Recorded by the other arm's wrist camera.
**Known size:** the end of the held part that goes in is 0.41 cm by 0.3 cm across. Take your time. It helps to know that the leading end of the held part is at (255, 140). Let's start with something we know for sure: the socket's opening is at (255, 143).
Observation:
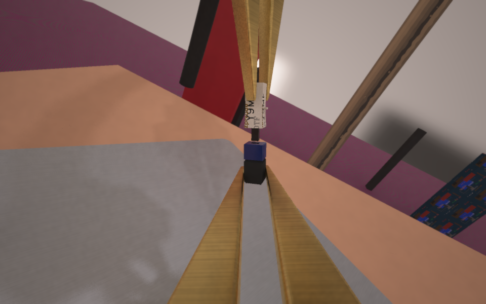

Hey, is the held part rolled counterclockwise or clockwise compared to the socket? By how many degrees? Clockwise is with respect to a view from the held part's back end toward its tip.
Can't tell exactly from this view: probably between 47 degrees clockwise and 18 degrees counterclockwise. I'd look again from closer, or from another side.

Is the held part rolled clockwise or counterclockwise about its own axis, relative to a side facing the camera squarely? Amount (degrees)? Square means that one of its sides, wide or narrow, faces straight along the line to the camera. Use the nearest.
Can't tell exactly from this view: somewhere between 22 degrees clockwise and 44 degrees counterclockwise. A closer look or another angle would help.

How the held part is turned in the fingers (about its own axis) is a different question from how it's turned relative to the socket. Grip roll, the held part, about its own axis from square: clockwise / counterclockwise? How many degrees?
Unclear from this view: probably between 33 degrees clockwise and 32 degrees counterclockwise. I'd look again from closer, or from another side.

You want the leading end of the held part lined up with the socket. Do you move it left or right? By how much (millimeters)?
0.0 mm

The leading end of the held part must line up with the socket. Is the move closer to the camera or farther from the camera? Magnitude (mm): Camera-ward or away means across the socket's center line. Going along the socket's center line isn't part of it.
Unclear from this view: somewhere between 9.0 mm closer and 5.0 mm farther. I'd look again from closer, or from another side.

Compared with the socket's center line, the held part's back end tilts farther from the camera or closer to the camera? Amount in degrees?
Unclear from this view: probably between 11 degrees closer and 21 degrees farther. I'd look again from closer, or from another side.
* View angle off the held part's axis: 80 degrees
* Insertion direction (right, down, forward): [0.00, 0.97, 0.23]
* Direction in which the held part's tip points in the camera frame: [0.00, 0.97, 0.23]
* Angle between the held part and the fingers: 0 degrees
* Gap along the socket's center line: 1.4 mm
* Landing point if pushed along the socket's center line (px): (255, 142)
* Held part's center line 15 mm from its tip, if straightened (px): (255, 114)
